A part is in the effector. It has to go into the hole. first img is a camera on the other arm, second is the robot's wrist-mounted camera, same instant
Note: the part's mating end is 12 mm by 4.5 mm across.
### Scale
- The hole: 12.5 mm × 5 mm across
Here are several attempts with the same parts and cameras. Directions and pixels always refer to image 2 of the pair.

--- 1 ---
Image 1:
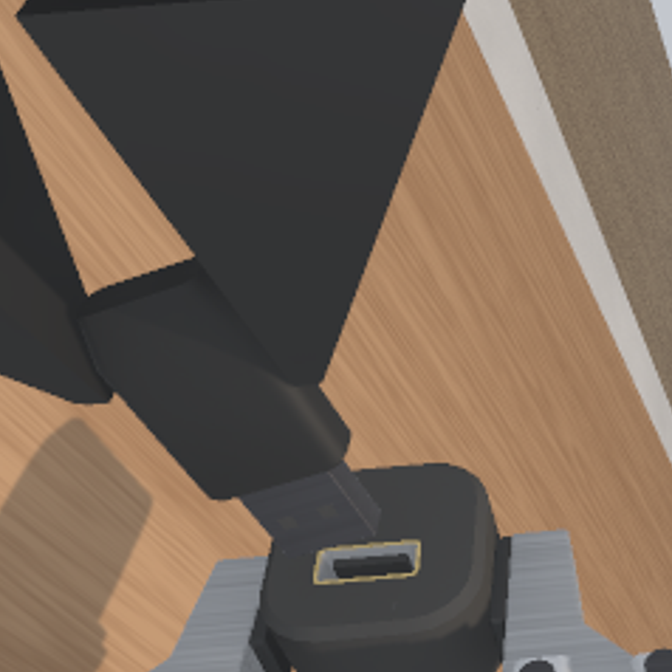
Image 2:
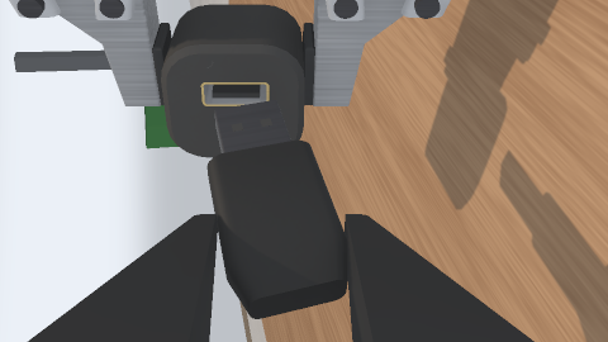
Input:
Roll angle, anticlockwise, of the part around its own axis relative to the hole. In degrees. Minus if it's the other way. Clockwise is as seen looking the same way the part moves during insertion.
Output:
0

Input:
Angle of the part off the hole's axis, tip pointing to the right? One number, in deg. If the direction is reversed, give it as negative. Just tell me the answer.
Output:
-15

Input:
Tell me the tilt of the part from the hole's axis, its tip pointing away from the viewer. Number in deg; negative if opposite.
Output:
-4

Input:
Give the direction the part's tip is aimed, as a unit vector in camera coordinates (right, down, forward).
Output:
[-0.24, -0.56, 0.79]

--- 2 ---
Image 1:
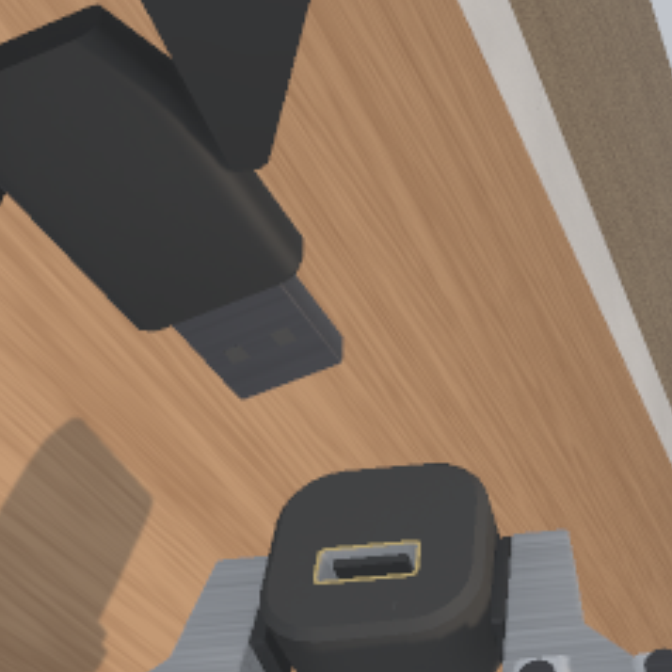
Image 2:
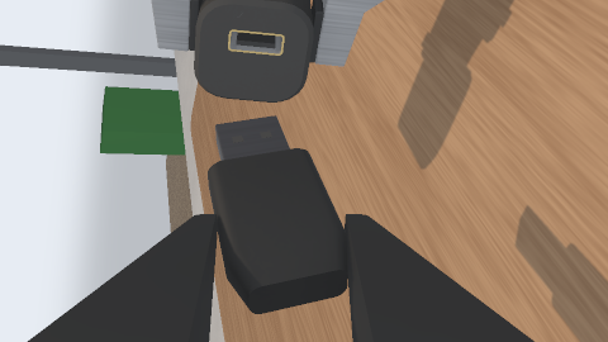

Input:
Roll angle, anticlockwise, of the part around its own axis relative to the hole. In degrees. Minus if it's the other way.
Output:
7

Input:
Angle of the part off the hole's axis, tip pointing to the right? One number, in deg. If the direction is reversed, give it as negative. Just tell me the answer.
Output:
-14

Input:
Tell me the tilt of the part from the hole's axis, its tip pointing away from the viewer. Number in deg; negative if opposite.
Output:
3

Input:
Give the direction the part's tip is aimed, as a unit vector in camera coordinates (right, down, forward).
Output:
[-0.24, -0.43, 0.87]
